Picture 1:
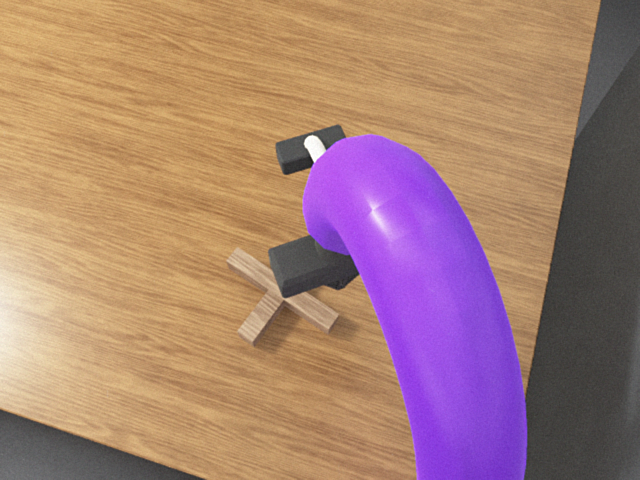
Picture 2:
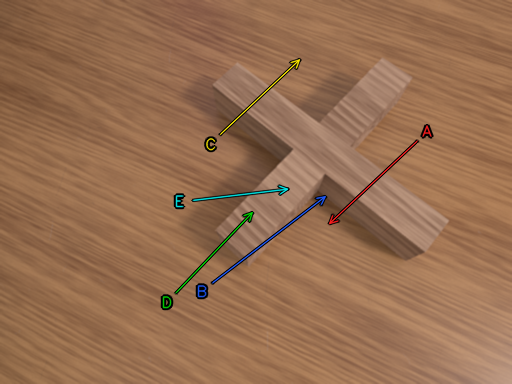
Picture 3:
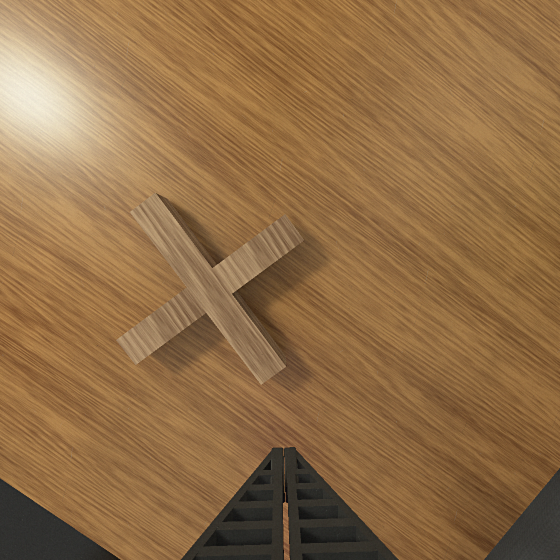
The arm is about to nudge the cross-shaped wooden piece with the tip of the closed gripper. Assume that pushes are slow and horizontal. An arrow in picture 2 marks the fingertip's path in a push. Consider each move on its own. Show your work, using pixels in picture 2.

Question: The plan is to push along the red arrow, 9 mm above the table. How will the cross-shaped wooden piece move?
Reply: Center of mass: [318, 157]
Path: [417, 141] to [329, 223]
Looking along the push, its line passes 35 mm left of the center of mass.
Pushing on the left turns it clockwise.
Answer: It slides, and turns clockwise by about 30° (seen from above).

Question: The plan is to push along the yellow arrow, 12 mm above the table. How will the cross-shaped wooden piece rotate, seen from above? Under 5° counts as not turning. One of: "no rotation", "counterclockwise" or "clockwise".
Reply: Center of mass: [318, 157]
Path: [220, 134] to [299, 60]
Looking along the push, its line passes 60 mm left of the center of mass.
Pushing on the left turns it clockwise.
Answer: clockwise
